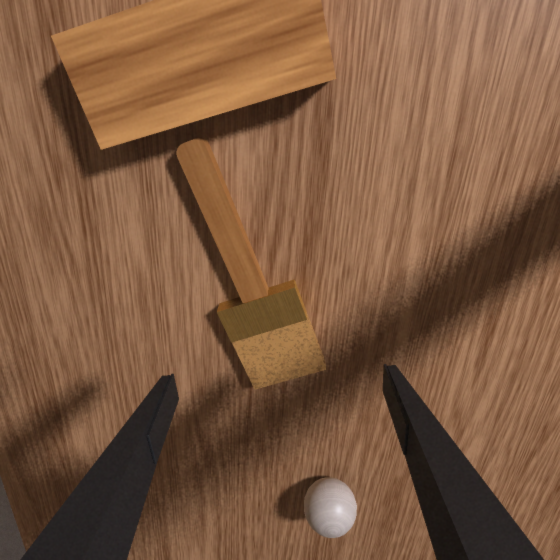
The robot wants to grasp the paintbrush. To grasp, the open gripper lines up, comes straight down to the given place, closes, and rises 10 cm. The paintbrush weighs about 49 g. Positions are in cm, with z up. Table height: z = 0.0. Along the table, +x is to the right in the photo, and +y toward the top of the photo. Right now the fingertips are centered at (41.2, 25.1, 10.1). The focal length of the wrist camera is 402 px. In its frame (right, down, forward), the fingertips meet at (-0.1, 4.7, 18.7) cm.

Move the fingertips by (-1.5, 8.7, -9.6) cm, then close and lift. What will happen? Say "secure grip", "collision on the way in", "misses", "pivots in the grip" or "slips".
secure grip

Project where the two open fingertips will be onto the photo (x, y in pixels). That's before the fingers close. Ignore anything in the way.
(176, 162) and (337, 152)

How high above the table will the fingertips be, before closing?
0.5 cm
